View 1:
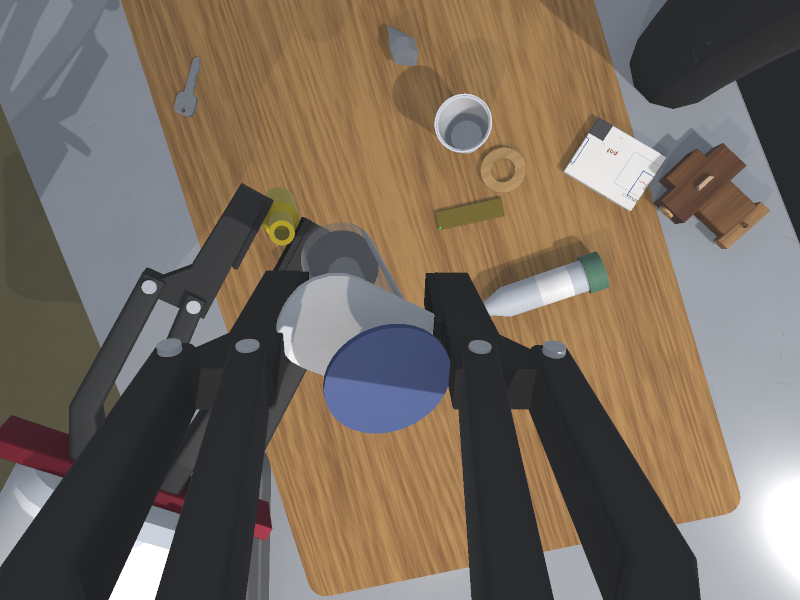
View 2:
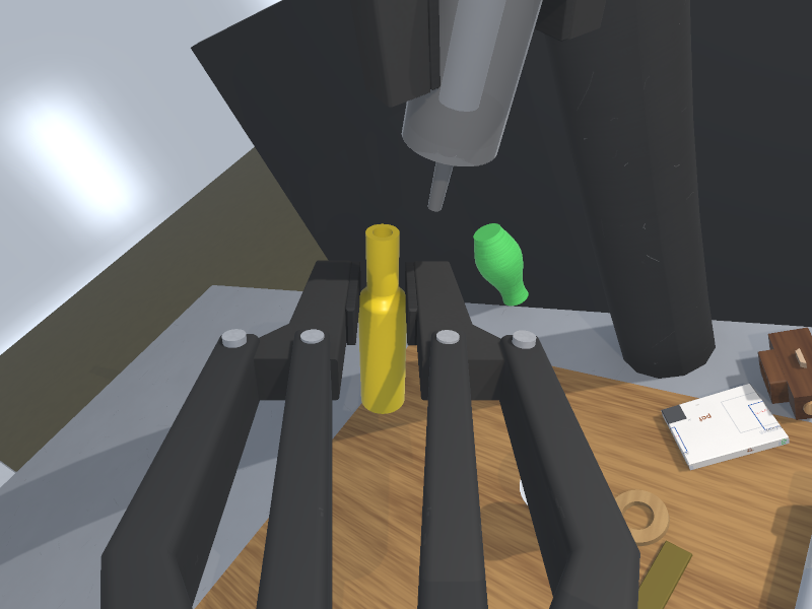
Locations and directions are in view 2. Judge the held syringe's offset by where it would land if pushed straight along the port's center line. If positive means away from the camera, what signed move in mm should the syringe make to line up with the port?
-8.1 mm
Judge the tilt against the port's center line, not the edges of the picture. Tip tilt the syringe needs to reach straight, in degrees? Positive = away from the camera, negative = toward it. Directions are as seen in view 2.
-6°
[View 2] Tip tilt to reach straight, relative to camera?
6° toward the camera.
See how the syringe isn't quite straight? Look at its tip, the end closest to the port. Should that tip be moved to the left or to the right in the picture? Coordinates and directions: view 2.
Right
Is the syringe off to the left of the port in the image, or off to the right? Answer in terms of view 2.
It's off to the right.
